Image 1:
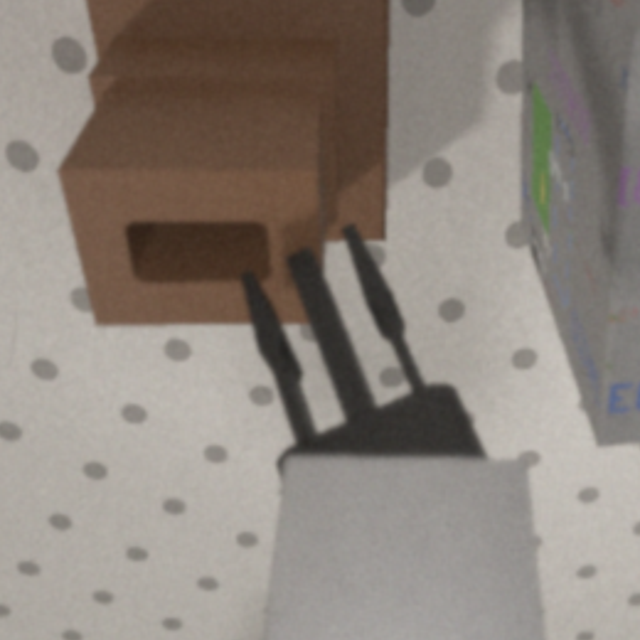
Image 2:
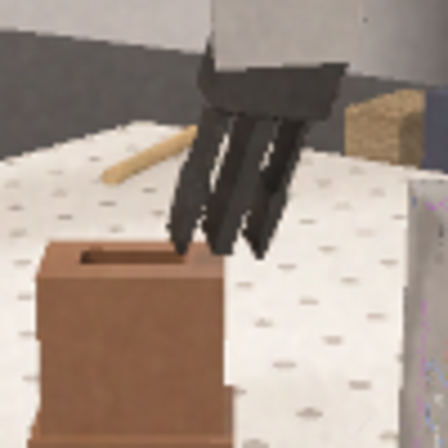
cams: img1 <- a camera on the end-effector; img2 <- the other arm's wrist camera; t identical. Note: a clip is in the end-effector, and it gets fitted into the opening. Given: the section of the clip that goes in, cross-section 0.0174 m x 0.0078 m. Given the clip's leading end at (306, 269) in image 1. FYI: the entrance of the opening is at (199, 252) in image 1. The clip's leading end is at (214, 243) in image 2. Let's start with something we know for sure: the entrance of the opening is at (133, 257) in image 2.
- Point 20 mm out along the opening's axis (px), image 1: (178, 337)
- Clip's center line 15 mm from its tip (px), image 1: (339, 355)
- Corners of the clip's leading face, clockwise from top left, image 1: (239, 275), (353, 222), (371, 264), (263, 313)
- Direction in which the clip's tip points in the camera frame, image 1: [-0.31, -0.81, 0.50]
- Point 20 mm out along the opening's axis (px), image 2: (131, 141)
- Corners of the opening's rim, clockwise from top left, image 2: (82, 249), (187, 250), (185, 265), (77, 264)
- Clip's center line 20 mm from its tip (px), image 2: (248, 142)
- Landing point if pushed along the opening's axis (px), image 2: (214, 259)
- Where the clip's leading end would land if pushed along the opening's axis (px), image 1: (307, 259)
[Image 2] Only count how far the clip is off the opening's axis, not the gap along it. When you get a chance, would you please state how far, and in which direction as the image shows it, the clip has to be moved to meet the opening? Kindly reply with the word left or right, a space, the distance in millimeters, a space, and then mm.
left 13.7 mm
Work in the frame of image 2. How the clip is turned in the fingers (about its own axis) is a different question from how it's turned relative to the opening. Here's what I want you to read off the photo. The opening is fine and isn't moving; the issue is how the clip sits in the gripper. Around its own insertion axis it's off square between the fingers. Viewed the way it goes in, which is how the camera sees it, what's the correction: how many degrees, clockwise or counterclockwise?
16 degrees clockwise
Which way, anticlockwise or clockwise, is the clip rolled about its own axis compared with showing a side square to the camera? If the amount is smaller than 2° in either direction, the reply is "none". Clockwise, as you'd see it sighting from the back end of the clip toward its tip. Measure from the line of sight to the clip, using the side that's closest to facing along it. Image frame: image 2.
Anticlockwise
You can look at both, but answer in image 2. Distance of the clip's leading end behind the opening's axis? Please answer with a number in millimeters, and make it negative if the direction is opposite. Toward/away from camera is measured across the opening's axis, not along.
-1.5
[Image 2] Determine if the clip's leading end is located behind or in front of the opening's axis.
In front
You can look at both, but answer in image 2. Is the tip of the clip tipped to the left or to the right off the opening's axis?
Left
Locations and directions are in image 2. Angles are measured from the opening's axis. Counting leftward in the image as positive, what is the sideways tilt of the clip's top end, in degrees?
-15°
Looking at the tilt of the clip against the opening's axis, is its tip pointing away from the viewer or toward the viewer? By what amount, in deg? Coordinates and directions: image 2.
16° away
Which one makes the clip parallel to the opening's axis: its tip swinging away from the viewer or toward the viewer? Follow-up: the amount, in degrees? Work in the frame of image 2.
16° toward
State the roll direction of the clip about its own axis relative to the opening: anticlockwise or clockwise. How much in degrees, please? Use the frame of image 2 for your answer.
20° anticlockwise
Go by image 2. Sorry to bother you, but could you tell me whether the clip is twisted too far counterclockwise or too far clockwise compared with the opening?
Counterclockwise
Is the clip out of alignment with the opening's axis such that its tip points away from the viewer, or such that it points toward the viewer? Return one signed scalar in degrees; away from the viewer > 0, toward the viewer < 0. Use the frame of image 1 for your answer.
-11
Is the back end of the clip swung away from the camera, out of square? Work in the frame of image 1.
Yes
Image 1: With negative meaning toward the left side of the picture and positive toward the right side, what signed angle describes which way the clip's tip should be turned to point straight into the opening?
+19°
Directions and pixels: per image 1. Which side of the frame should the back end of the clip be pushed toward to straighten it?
Left
